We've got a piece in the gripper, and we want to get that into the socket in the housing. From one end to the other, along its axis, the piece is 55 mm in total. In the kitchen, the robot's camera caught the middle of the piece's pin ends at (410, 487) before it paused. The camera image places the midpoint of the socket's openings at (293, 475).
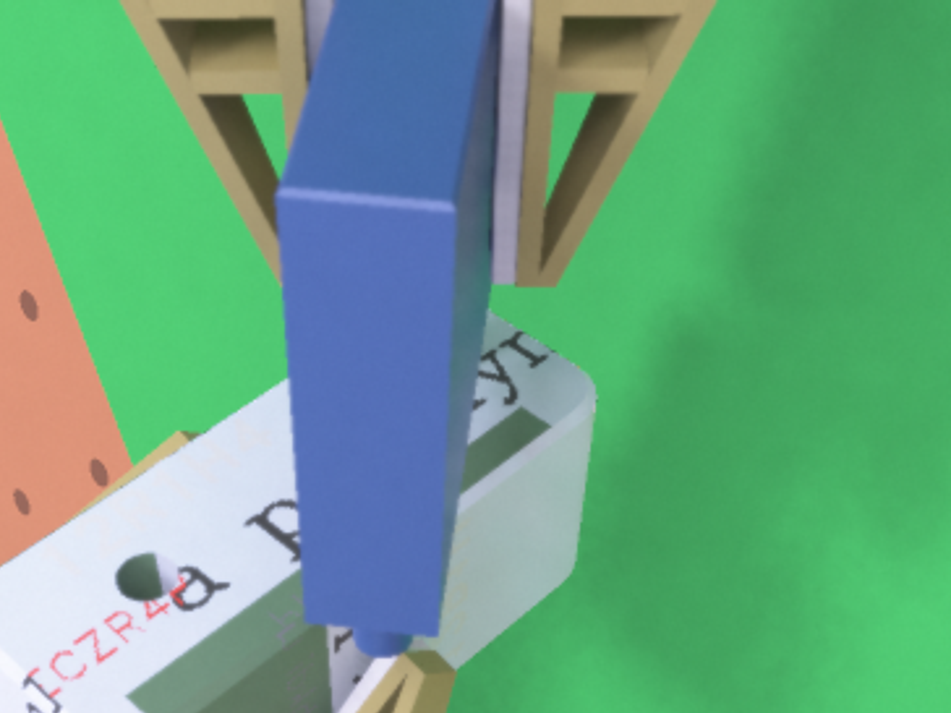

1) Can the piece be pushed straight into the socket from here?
No. Twist the piece 37° clockwise, as seen from its back end. Move the piece 12.0 mm left and 3.7 mm away from the camera. Then slide it straight in.

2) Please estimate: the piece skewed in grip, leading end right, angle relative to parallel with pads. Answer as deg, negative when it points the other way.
-1

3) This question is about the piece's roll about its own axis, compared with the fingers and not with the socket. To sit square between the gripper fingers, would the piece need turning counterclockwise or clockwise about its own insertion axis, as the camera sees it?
Counterclockwise

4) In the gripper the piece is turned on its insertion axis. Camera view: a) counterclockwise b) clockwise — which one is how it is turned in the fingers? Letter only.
b
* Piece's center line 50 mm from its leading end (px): (418, 40)
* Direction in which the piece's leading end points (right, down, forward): [-0.01, 0.61, 0.79]
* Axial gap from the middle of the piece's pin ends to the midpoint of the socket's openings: 1.4 mm
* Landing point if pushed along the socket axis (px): (410, 496)
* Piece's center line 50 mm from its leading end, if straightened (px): (411, 36)
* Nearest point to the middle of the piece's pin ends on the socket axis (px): (292, 466)
